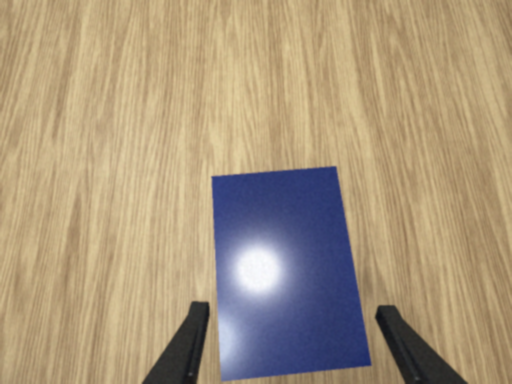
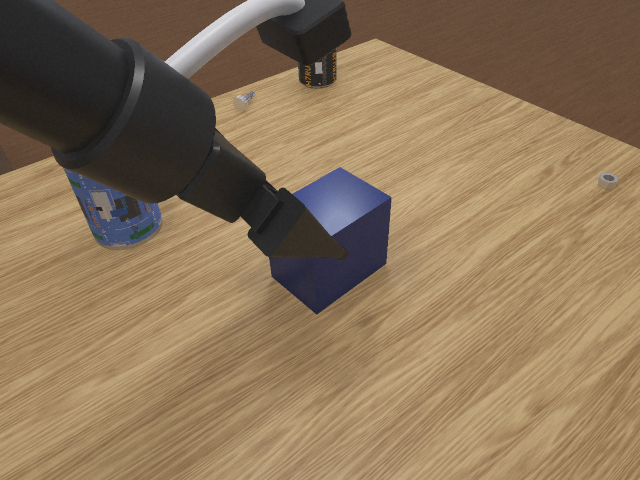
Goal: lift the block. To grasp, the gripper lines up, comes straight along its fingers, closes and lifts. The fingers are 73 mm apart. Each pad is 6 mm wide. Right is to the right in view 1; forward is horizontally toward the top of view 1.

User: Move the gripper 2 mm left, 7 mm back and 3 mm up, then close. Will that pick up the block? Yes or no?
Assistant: Yes
